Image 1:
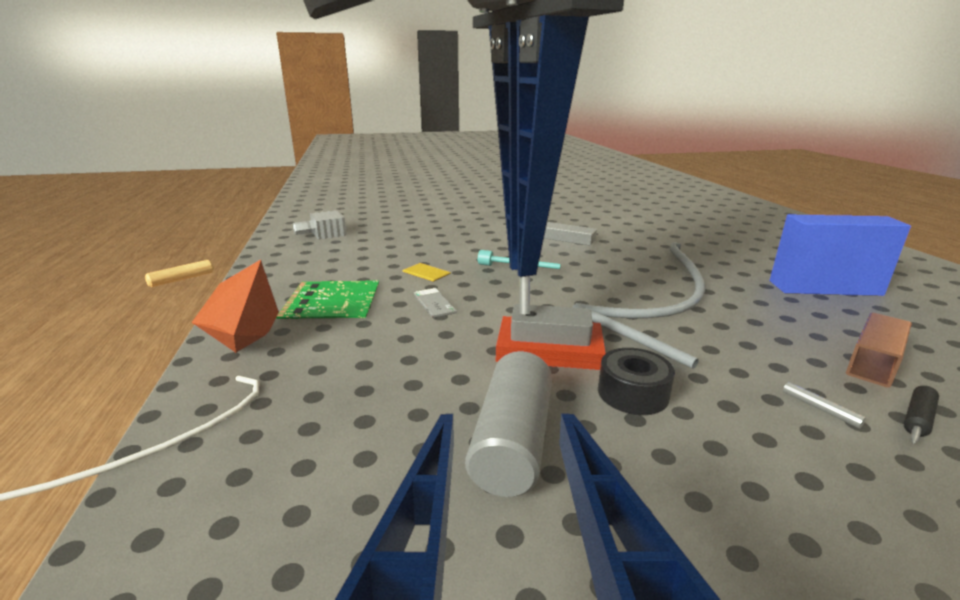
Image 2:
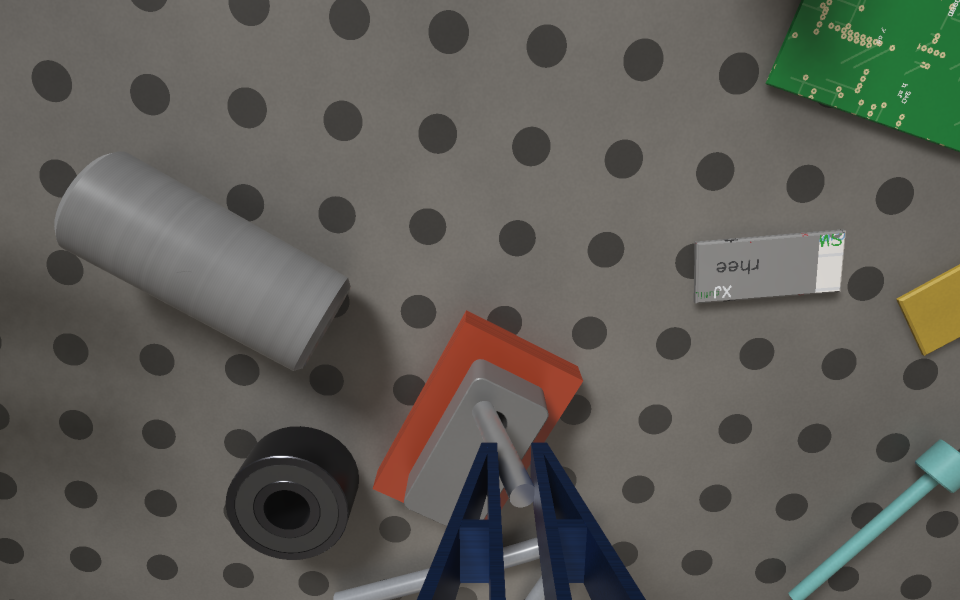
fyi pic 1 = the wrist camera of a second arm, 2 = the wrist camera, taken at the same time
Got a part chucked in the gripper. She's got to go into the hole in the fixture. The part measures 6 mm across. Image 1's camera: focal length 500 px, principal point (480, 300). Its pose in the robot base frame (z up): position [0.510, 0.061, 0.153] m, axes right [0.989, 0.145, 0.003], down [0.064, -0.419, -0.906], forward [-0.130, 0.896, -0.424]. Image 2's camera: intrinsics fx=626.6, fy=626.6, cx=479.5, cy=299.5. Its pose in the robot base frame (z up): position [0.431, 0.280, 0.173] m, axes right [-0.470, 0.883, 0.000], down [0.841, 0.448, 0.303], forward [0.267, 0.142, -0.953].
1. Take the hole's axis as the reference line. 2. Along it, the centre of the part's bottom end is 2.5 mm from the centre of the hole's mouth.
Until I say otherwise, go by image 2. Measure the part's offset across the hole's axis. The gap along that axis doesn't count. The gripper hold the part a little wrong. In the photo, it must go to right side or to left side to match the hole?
Right side

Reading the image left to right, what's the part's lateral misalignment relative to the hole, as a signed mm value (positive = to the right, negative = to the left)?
-3 mm

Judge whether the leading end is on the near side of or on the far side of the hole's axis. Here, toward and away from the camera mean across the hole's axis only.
near side

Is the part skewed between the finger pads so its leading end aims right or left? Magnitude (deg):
left, 14°

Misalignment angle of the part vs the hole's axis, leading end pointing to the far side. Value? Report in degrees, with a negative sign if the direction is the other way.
-4

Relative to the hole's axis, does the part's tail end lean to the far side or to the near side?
far side

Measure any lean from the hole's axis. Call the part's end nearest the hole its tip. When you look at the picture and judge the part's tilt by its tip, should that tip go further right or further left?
The tip should go further right.

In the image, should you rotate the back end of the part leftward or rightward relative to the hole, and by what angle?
Leftward, 14°
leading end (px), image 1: (524, 313)
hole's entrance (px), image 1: (530, 313)
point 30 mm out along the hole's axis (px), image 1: (533, 265)
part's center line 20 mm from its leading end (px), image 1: (524, 278)
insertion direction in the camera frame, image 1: [0.00, 0.91, 0.42]
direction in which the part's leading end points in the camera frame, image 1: [0.01, 0.98, 0.18]
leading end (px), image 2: (483, 411)
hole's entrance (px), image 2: (493, 423)
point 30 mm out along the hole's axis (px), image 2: (496, 489)
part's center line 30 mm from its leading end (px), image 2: (516, 482)
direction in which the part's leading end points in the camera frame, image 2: [-0.24, -0.36, 0.90]
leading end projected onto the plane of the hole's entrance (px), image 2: (482, 406)
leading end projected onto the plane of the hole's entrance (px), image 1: (524, 317)

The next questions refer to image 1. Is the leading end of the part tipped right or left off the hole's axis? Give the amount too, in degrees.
right, 3°

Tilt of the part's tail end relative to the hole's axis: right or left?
left

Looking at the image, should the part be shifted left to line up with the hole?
No

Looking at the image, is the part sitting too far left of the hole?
Yes
